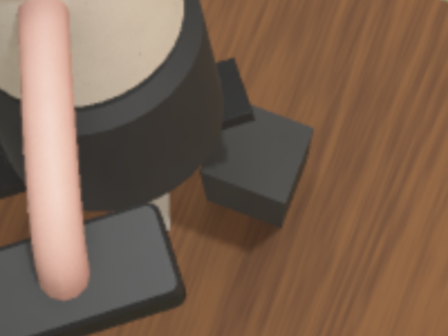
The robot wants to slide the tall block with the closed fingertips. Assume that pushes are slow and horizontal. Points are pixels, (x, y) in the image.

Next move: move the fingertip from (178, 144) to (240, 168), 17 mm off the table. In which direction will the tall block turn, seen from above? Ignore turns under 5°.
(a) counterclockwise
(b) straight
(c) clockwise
b
